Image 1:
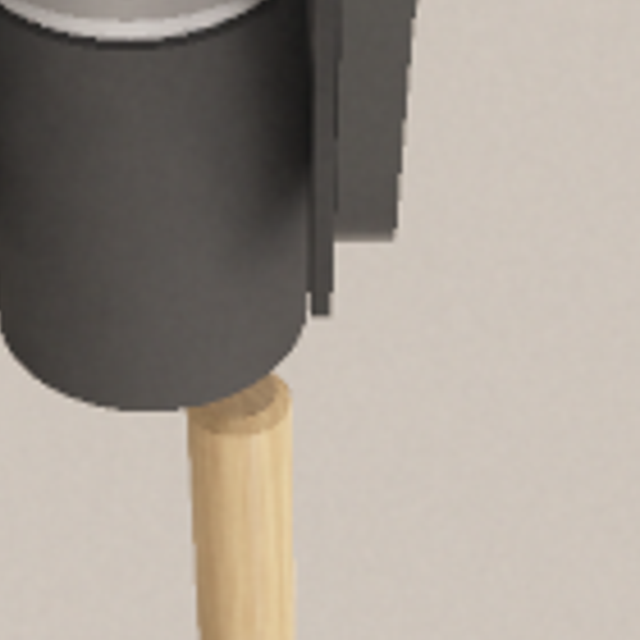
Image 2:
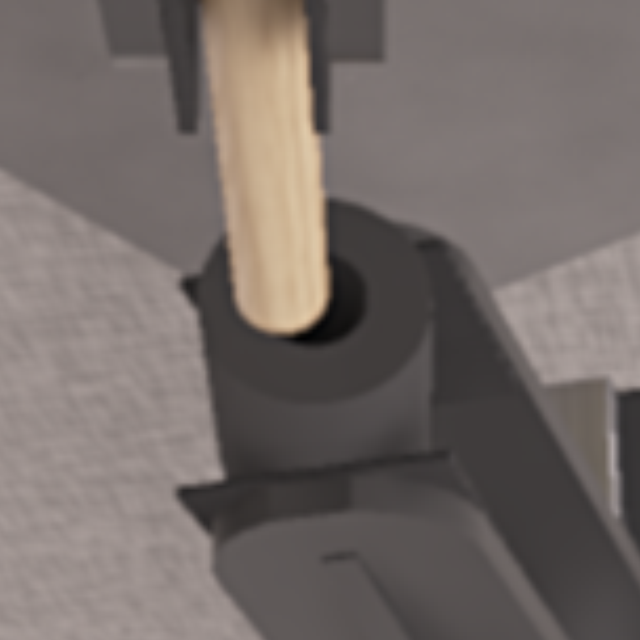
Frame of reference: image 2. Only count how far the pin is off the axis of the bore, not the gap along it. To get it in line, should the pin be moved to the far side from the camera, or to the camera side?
To the far side from the camera, 4.8 mm.
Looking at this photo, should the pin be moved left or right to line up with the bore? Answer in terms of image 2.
It should be moved right.
